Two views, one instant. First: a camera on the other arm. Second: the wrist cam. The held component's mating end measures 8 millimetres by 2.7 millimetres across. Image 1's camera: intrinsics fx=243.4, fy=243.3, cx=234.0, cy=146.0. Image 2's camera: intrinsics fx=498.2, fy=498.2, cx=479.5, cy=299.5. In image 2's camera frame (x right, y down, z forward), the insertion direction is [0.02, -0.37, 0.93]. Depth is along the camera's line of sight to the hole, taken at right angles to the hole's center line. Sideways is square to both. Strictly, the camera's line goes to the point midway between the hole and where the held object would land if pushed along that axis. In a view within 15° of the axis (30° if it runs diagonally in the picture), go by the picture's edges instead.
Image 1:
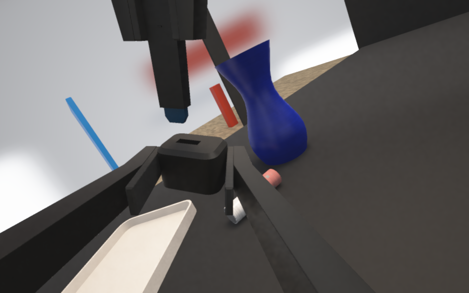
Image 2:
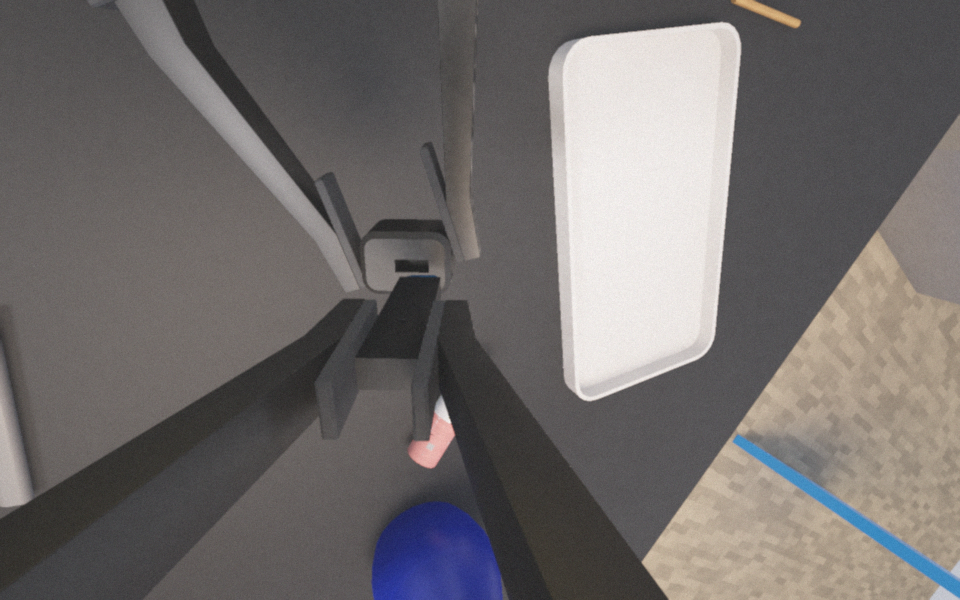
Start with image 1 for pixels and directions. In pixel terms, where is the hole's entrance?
(188, 141)
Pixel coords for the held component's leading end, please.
(177, 122)
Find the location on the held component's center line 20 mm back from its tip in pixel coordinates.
(170, 64)
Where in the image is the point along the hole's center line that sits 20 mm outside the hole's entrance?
(182, 87)
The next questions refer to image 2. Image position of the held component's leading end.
(423, 278)
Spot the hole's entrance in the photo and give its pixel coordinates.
(411, 266)
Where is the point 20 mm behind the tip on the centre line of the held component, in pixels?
(412, 311)
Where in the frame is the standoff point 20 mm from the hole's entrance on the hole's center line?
(398, 294)
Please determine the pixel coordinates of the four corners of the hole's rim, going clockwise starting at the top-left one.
(394, 259), (428, 259), (428, 272), (395, 272)
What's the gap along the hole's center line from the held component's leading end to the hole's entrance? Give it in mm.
7.0 mm
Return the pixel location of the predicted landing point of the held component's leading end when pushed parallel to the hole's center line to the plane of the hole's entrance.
(427, 269)
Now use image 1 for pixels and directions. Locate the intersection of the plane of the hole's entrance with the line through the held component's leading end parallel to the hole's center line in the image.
(179, 139)
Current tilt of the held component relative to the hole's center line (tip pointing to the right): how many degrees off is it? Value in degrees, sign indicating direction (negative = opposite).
0
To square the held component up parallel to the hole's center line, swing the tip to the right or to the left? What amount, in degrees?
0°
